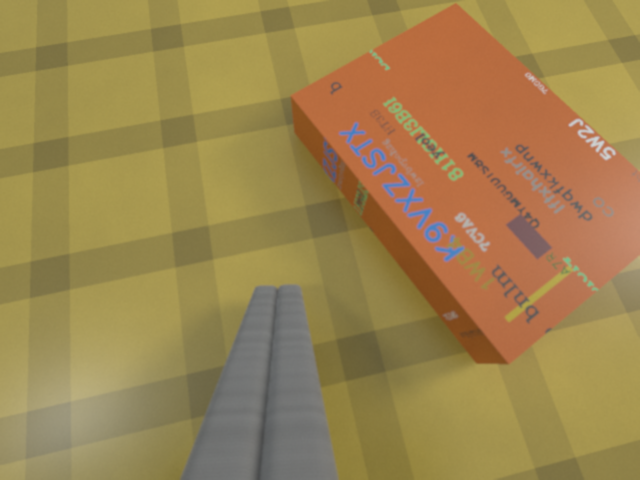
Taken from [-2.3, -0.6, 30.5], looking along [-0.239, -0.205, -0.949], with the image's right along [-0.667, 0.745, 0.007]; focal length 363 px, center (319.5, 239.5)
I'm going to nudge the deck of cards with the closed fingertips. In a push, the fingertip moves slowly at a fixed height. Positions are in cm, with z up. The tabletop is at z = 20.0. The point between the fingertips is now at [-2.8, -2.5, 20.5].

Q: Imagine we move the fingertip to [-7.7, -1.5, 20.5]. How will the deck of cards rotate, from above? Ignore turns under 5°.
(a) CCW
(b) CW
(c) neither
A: c

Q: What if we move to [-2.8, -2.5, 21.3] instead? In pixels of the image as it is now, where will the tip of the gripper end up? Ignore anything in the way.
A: [274, 292]
